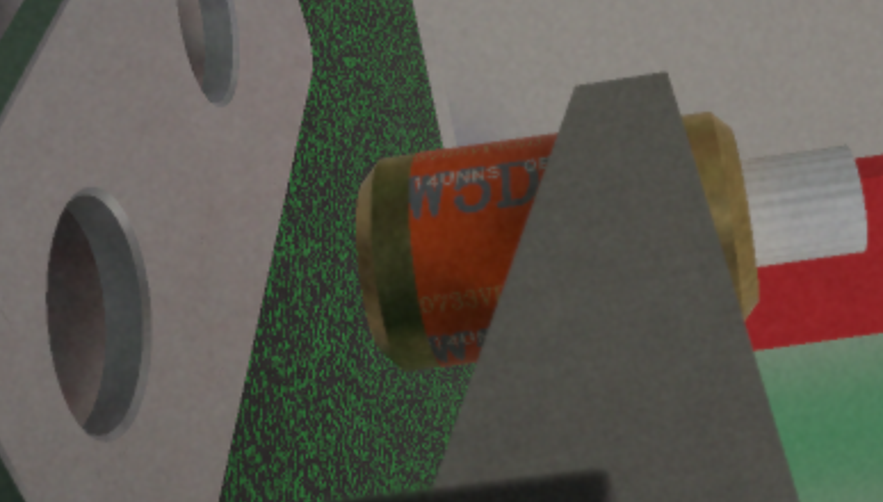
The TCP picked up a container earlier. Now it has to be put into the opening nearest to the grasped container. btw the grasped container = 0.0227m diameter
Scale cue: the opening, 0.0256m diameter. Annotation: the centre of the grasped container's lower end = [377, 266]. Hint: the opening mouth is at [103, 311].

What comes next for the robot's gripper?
It's lined up and straight, so slide it straight in.

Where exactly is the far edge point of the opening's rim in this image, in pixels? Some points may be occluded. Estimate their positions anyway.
[148, 305]

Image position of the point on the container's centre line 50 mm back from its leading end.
[840, 200]

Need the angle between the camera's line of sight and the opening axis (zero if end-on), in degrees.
67.4°

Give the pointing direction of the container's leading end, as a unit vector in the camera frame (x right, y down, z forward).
[-0.99, 0.14, 0.01]

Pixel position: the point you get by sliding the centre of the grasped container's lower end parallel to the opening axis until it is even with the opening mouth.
[100, 305]
